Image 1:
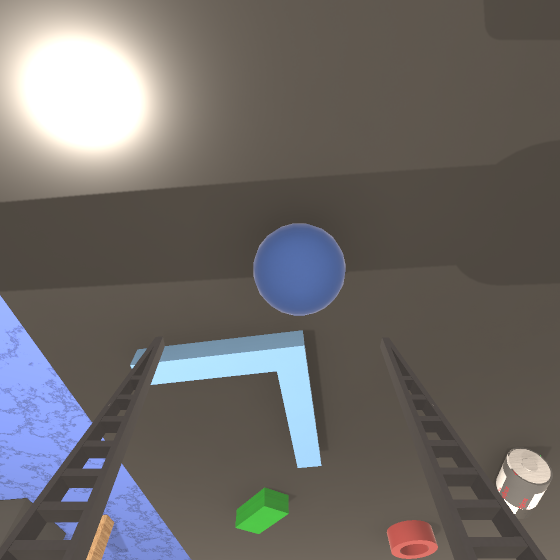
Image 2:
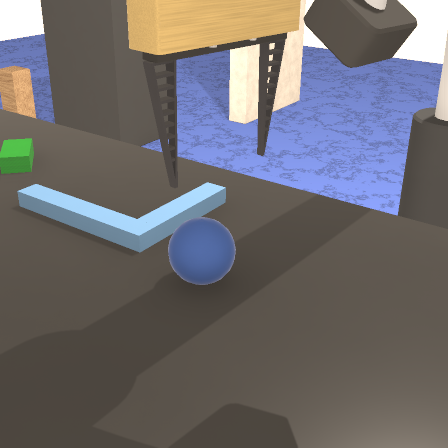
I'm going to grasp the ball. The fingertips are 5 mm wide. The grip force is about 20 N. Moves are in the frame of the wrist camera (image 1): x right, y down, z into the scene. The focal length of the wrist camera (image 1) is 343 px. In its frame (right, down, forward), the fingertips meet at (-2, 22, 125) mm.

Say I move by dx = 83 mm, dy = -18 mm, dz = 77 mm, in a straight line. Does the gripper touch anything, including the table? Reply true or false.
true

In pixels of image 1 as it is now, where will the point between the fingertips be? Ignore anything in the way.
(417, 287)

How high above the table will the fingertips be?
8 mm
